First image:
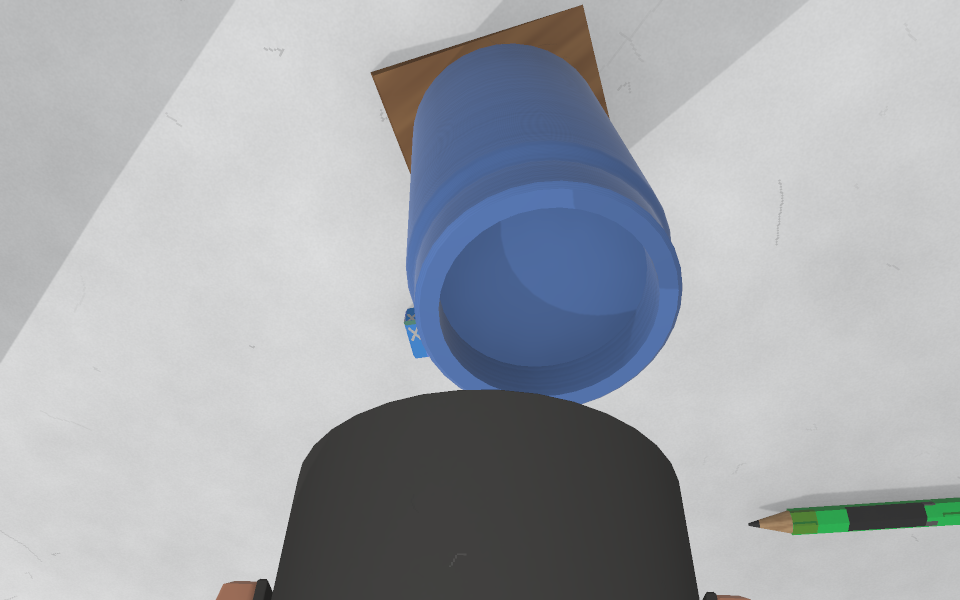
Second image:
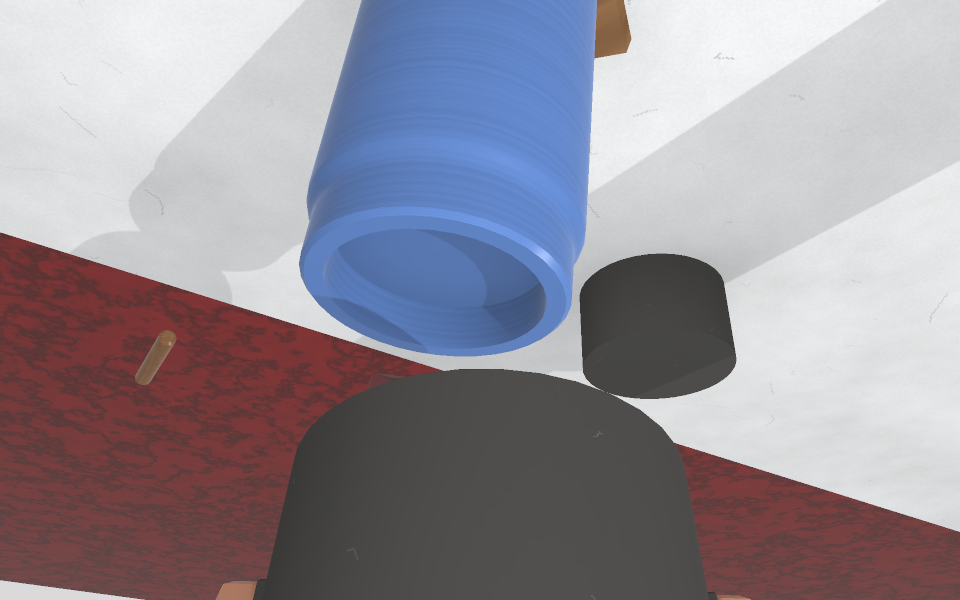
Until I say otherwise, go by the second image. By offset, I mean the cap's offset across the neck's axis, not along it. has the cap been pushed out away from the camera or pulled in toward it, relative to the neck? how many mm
pulled in toward the camera, 11 mm
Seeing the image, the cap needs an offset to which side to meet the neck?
The left
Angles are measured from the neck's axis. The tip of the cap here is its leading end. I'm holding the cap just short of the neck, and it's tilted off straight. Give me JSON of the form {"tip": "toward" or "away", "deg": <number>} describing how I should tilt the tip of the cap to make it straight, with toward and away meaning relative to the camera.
{"tip": "toward", "deg": 14.1}
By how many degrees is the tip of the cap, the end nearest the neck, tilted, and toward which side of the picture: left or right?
3.4° to the left
